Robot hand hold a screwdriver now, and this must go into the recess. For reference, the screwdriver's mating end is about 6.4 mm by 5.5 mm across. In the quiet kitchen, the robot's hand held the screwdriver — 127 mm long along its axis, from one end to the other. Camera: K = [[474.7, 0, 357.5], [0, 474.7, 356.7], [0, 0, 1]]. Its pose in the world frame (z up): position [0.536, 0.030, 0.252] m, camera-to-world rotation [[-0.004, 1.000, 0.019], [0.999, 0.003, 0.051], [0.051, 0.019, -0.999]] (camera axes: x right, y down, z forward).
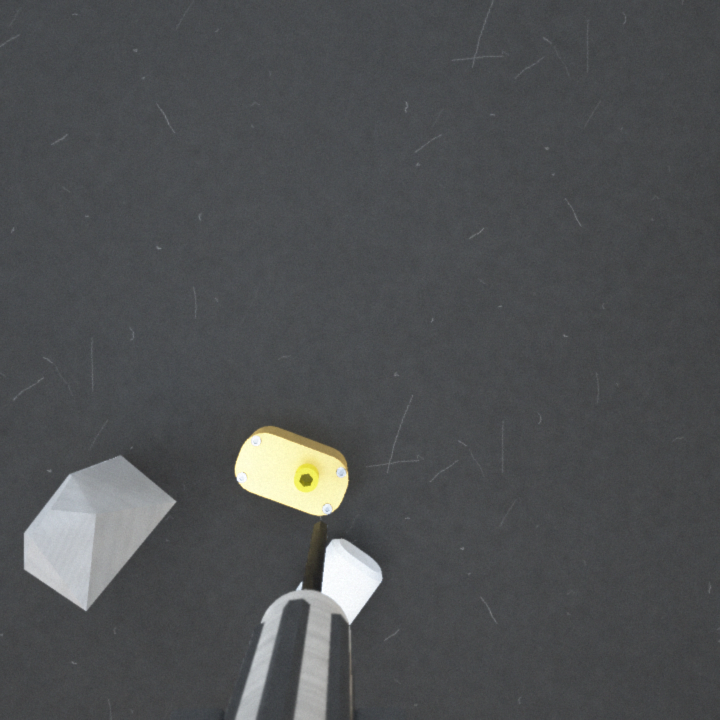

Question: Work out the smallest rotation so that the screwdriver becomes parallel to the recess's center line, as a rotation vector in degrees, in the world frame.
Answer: [-2, 1, 0]
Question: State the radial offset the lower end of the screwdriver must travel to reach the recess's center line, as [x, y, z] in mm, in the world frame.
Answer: [-13.6, -7.5, 0.0]
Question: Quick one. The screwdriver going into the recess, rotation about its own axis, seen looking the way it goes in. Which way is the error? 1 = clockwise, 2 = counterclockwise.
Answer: 2
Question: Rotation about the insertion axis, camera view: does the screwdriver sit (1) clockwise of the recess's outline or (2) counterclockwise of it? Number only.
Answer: 2
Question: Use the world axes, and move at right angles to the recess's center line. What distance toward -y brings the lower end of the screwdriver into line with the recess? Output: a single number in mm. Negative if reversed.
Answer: 7.5
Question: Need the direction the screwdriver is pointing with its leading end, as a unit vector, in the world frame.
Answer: [0.01, 0.03, -1.00]
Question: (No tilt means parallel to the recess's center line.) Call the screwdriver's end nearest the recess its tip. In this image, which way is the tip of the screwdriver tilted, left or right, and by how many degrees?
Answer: Right, 2 degrees
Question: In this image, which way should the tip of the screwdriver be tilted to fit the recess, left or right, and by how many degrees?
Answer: Left, 2 degrees
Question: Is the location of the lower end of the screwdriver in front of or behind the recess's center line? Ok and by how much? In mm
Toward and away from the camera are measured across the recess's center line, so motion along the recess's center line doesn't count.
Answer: Behind, 12.5 mm
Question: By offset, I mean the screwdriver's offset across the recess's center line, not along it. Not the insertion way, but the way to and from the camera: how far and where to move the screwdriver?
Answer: 12.5 mm closer to the camera
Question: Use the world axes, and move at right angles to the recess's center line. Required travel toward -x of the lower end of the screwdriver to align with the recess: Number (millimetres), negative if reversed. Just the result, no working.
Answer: 13.6
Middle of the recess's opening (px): (306, 480)
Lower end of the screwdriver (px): (320, 527)
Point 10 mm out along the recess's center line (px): (304, 486)
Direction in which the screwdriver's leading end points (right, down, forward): [-0.02, -0.01, 1.00]
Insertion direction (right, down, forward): [-0.05, -0.02, 1.00]
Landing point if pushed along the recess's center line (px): (322, 508)
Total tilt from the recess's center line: 2°
